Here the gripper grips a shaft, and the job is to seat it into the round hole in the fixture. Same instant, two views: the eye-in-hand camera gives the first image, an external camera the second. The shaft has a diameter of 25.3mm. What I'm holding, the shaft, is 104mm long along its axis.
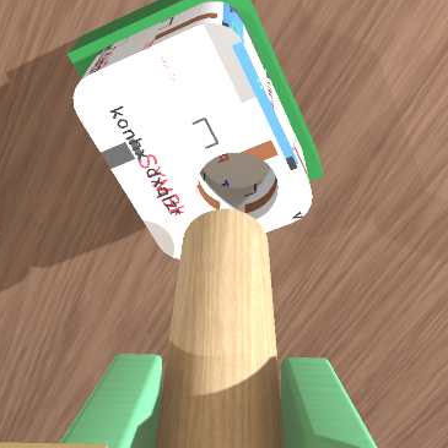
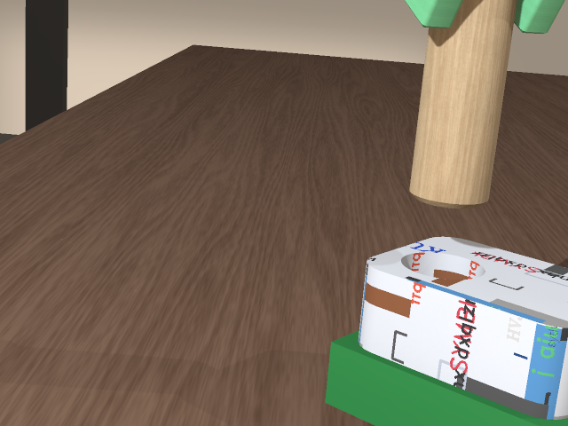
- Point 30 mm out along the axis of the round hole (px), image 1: (237, 243)
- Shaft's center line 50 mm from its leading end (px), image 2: (468, 43)
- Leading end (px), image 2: (448, 199)
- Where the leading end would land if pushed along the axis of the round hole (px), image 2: (440, 258)
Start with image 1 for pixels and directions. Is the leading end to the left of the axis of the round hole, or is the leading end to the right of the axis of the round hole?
Left
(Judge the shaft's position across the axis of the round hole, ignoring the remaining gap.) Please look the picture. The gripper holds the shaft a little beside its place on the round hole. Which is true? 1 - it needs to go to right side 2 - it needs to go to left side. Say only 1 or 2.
1
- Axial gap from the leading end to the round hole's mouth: 19.9 mm
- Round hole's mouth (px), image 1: (236, 189)
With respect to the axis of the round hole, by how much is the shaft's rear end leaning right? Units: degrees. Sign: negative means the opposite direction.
0
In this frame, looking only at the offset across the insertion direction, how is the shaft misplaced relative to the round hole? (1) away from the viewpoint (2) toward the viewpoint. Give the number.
1
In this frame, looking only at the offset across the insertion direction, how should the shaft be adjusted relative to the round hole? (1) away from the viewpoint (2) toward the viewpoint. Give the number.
2
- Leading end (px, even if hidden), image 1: (225, 241)
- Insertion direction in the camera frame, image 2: [-0.08, 0.96, 0.26]
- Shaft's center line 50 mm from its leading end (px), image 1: (221, 369)
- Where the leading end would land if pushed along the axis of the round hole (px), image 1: (226, 206)
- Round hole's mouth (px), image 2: (442, 265)
